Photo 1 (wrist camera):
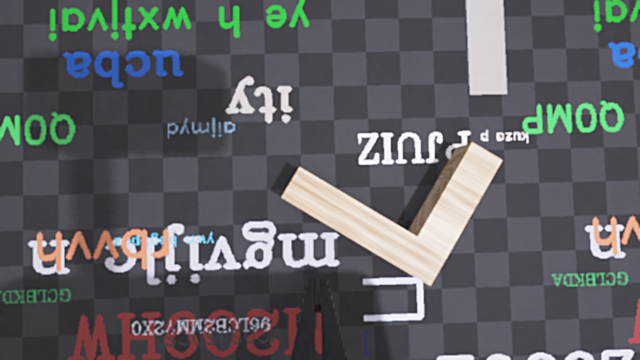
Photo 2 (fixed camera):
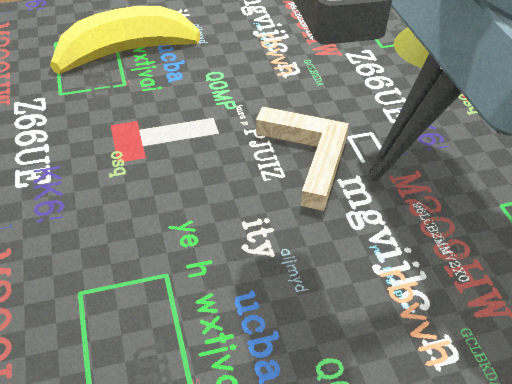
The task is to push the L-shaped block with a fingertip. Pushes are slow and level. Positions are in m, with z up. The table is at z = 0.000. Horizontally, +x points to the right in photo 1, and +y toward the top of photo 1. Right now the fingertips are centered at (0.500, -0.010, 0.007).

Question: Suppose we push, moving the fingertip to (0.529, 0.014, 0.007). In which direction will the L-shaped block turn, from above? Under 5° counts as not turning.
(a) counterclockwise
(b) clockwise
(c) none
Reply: c

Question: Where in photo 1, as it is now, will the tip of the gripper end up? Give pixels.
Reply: (378, 229)
